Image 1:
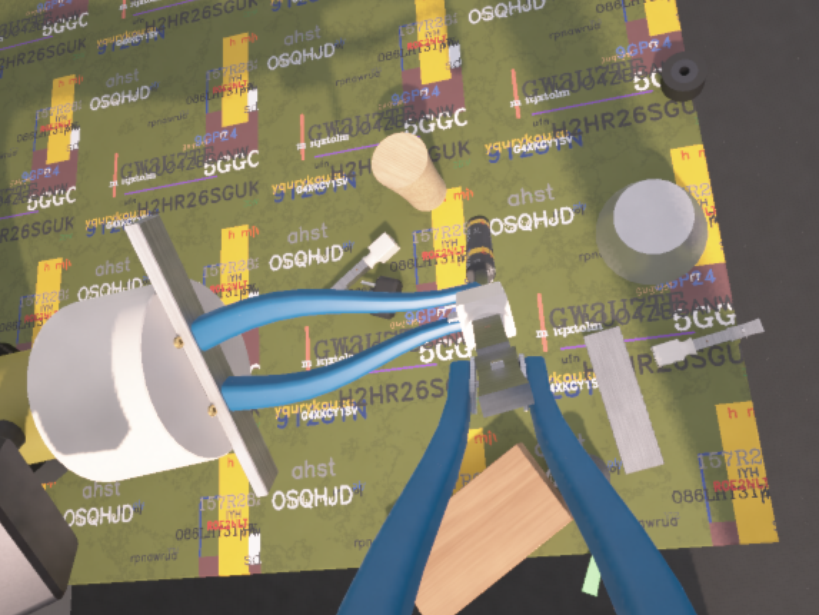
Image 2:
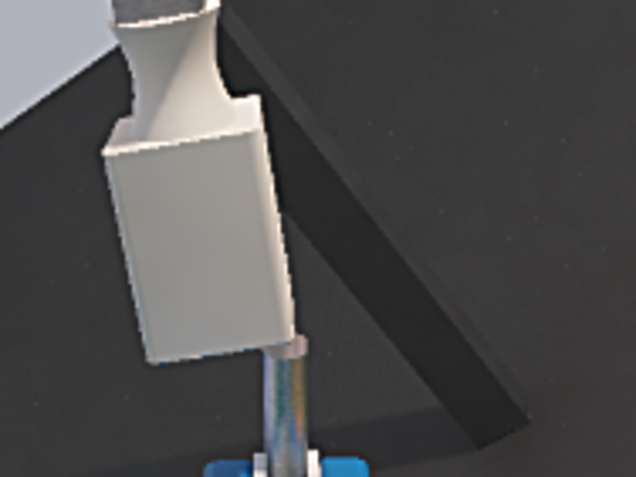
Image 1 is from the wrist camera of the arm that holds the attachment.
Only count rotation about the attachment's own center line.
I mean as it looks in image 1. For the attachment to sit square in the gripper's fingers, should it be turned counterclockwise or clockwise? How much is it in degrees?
11 deg clockwise
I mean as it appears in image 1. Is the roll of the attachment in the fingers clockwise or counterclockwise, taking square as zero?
Counterclockwise
